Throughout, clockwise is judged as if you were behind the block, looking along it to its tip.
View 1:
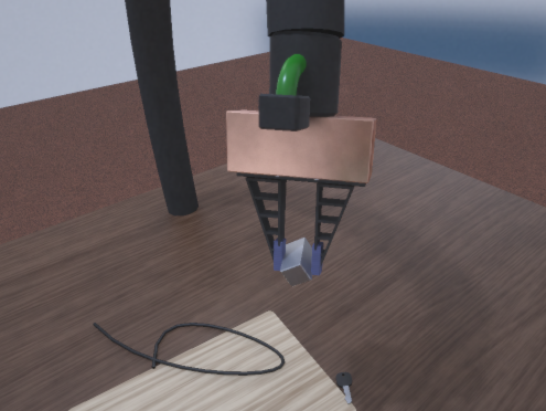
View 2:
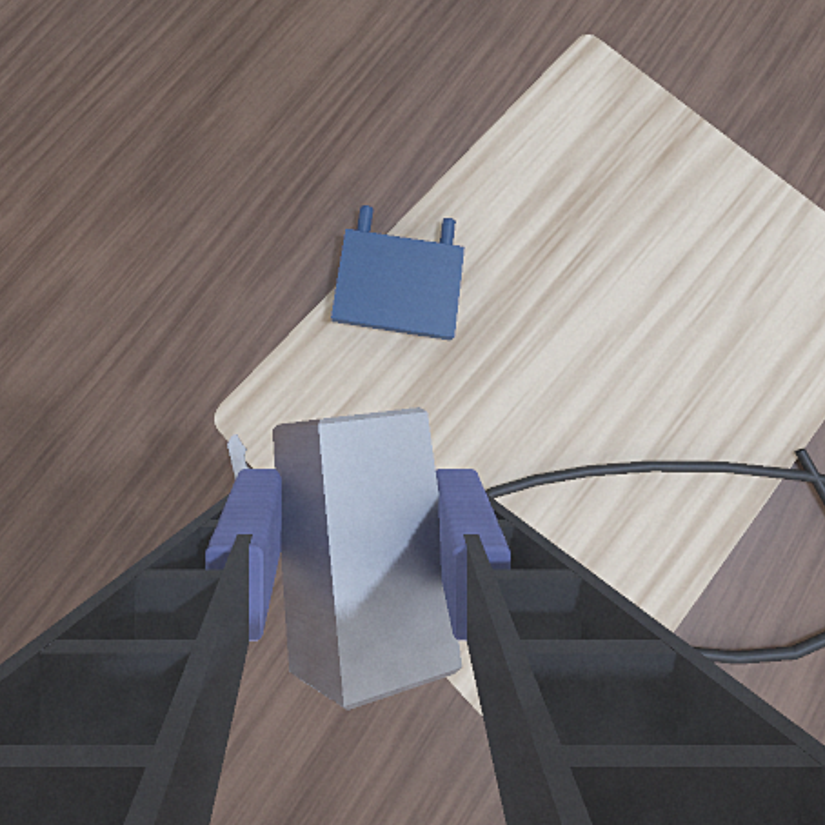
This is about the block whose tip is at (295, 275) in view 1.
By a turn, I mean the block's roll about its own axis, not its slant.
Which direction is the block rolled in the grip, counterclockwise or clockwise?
Clockwise

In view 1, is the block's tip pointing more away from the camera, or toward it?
Toward

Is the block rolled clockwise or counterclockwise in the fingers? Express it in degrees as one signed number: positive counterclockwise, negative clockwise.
-27
